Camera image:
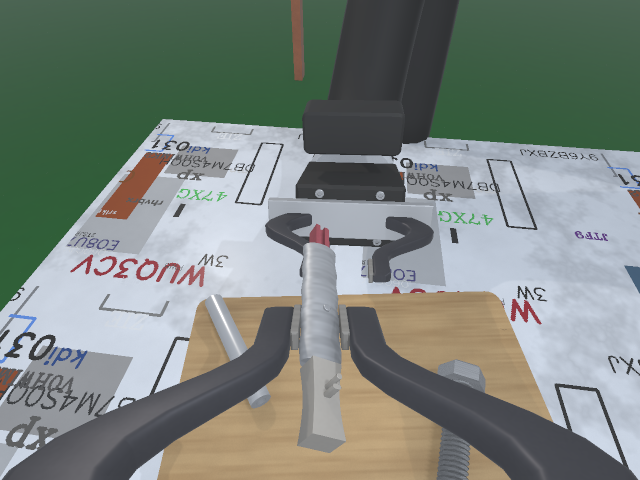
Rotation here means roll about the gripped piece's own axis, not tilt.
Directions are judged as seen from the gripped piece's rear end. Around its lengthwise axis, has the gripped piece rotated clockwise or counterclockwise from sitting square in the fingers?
Clockwise
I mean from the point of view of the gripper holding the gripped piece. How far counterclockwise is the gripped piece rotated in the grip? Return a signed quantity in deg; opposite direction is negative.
-29.8
